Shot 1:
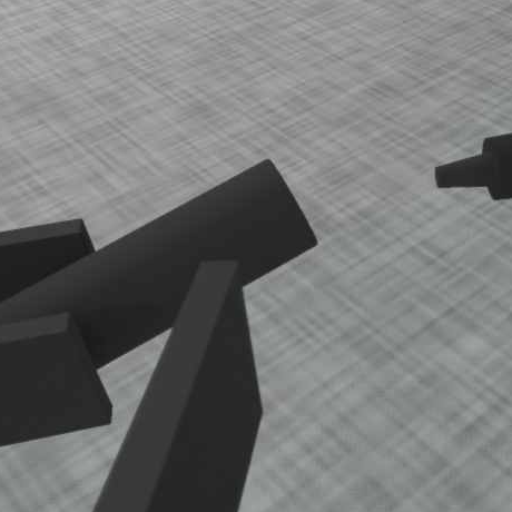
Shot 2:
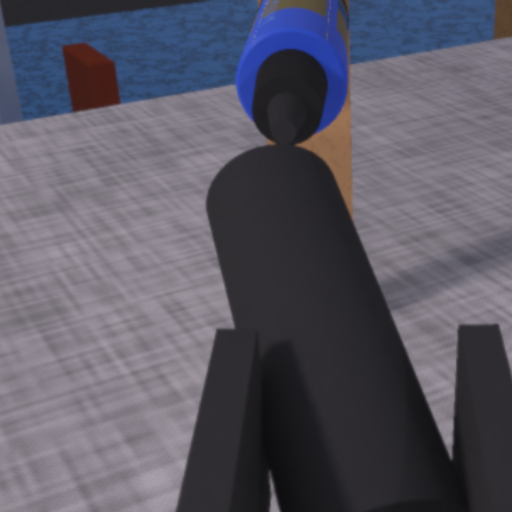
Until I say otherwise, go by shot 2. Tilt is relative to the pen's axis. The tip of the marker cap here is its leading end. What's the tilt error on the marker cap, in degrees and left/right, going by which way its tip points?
17° left
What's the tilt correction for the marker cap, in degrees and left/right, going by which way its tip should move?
17° right
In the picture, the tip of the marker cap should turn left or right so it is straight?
right
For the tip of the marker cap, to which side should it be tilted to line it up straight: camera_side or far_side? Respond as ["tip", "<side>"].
["tip", "far_side"]
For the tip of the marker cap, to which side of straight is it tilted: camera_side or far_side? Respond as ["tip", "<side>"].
["tip", "camera_side"]
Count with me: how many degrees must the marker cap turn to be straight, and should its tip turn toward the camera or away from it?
11 degrees, away from the camera.
